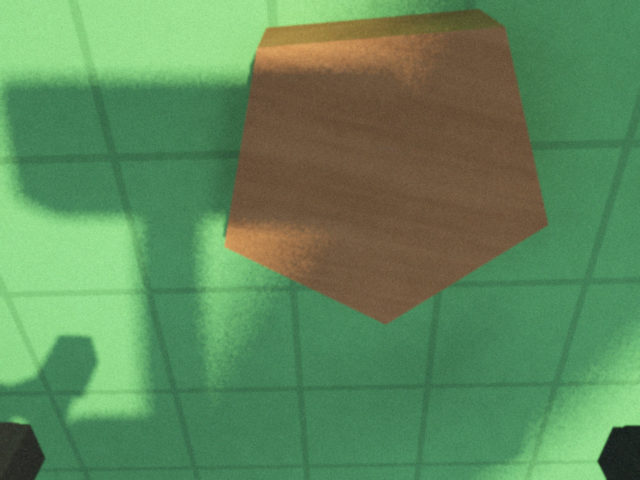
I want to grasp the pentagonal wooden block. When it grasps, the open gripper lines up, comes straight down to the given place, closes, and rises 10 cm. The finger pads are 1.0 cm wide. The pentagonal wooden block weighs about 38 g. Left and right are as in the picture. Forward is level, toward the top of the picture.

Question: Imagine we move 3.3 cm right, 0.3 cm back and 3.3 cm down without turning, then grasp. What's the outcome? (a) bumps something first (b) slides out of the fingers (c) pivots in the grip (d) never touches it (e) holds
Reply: d

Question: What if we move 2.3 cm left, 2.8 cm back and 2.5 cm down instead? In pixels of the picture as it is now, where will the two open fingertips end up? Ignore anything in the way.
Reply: (25, 427) and (439, 429)

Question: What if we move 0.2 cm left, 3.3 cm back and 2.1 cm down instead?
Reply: (105, 451) and (522, 453)
